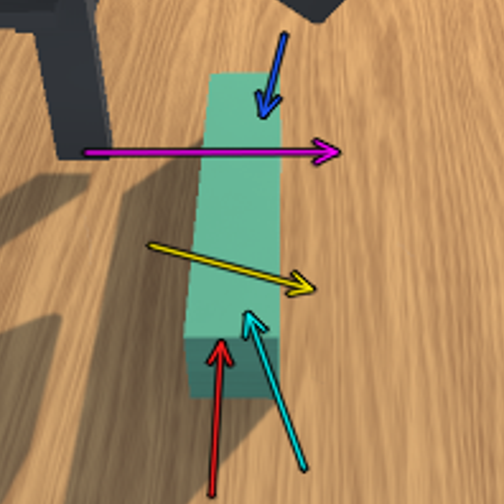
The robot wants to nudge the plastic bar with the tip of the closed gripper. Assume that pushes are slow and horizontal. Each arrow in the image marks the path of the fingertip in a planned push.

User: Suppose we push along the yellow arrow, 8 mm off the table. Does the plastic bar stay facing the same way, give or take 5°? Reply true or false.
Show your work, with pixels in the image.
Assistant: The push goes from (150, 245) to (311, 289).
In the image, it goes mostly right.
The center of mass is at (240, 215). Projected to the push's height, it's at (241, 228).
The push's line passes below the center of mass.
Pushing right, below the center of mass, turns it counterclockwise.
Answer: false
